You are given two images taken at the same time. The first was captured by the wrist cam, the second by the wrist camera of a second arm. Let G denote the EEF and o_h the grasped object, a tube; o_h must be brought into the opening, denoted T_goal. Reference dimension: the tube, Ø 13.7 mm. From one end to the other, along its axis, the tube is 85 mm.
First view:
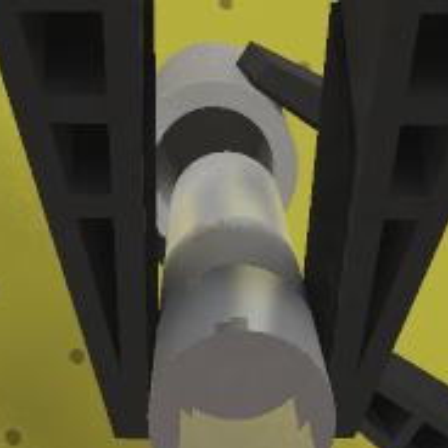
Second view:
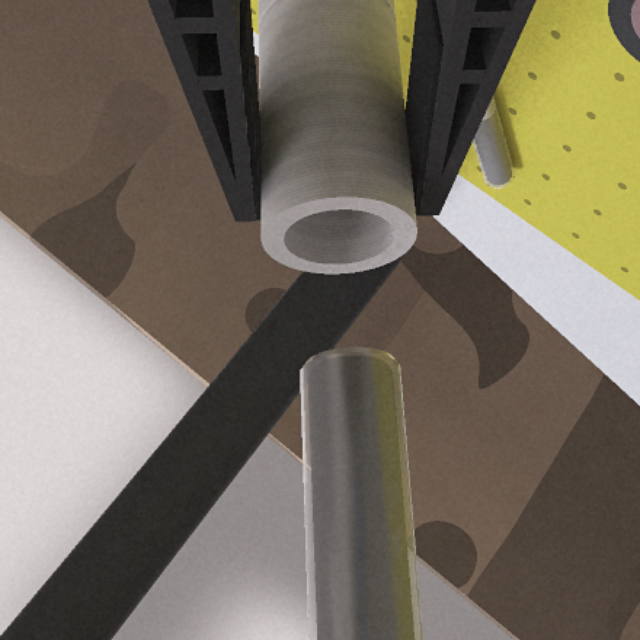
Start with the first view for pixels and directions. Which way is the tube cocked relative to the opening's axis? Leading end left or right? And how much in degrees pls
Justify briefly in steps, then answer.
Leading end at [225, 206]
50 mm back along its center line: [233, 304]
If it were straight, that would be at [233, 304]
The difference has a component of 0.0 px right
At about 10.65 px/mm, that's 0.0 / 10.65 = 0.0 mm
Its rear end leans asin(0.0 / 50) = 0° that way
Final answer: 0 degrees
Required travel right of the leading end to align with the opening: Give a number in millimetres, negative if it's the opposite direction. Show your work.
Leading end at [225, 206], opening at [213, 169]
Gap along the axis ≈ 20.7 mm
Pushed straight in, it lands at [223, 178]
Its miss has a component of 9.9 px right
Scale that way ≈ 7.29 px/mm
Offset = 9.9 / 7.29 = 1.4 mm
Final answer: -1.4
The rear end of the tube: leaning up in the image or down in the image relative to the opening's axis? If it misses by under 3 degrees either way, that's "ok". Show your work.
Leading end at [225, 206]
50 mm back along its center line: [233, 304]
If it were straight, that would be at [233, 304]
The difference has a component of 0.0 px up in the image
At about 10.46 px/mm, that's 0.0 / 10.46 = 0.0 mm
Its rear end leans asin(0.0 / 50) = 0° that way
Final answer: ok
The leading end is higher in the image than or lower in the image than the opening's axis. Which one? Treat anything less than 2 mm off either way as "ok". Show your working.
Leading end at [225, 206], opening at [213, 169]
Gap along the axis ≈ 20.7 mm
Pushed straight in, it lands at [223, 178]
Its miss has a component of 9.8 px down in the image
Scale that way ≈ 7.43 px/mm
Offset = 9.8 / 7.43 = 1.3 mm
Final answer: ok
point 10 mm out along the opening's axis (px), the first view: [214, 181]
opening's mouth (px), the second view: [339, 238]
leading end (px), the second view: [349, 364]
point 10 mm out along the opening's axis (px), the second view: [342, 299]
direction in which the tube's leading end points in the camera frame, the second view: [-0.05, -0.90, 0.44]
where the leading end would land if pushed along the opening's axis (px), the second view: [342, 232]
